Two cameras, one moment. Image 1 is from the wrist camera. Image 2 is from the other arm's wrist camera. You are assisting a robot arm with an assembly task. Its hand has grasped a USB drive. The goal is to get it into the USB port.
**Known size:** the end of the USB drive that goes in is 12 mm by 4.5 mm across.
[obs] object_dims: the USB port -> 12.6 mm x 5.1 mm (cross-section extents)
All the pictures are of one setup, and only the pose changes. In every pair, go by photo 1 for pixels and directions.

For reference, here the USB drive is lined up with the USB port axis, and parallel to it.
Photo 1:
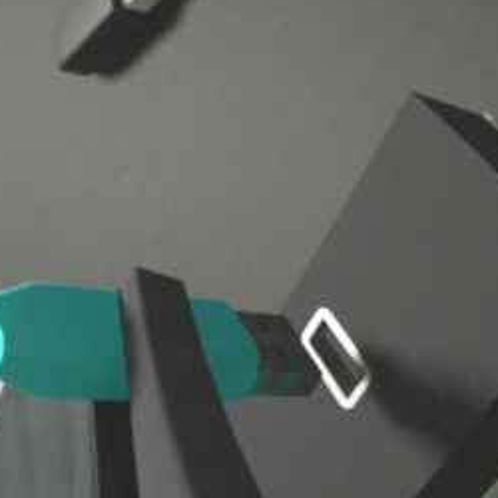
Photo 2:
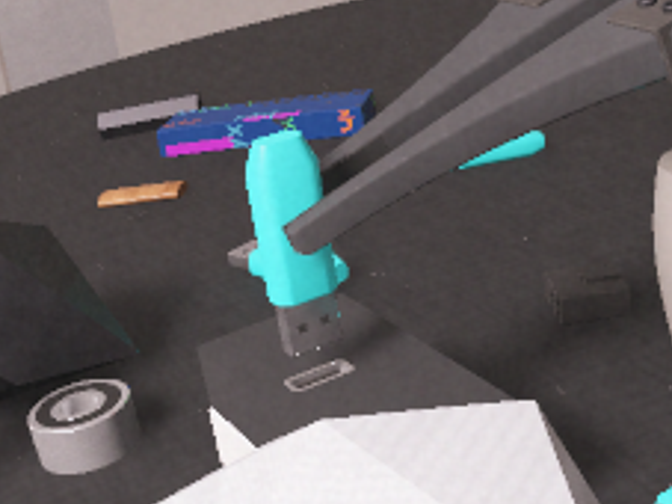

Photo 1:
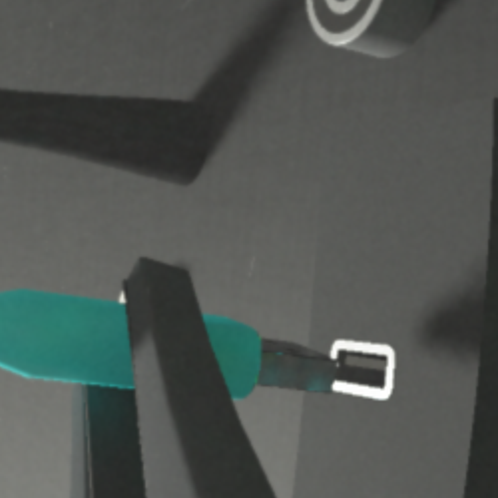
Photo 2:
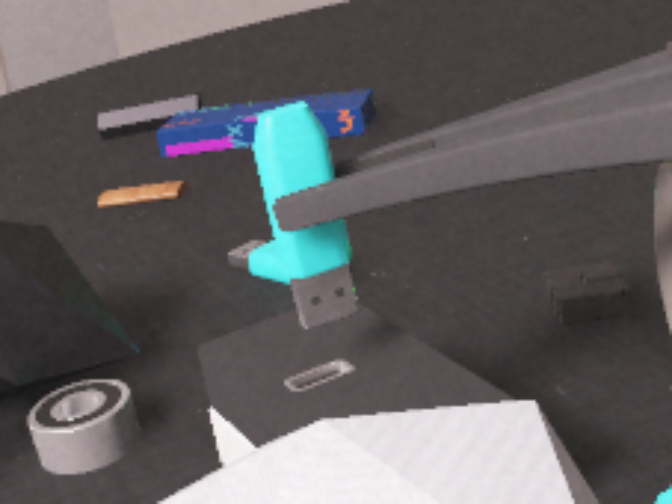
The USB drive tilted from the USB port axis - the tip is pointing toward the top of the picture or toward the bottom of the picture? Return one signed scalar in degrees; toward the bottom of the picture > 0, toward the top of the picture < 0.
3
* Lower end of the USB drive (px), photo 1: [313, 367]
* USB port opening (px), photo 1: [360, 368]
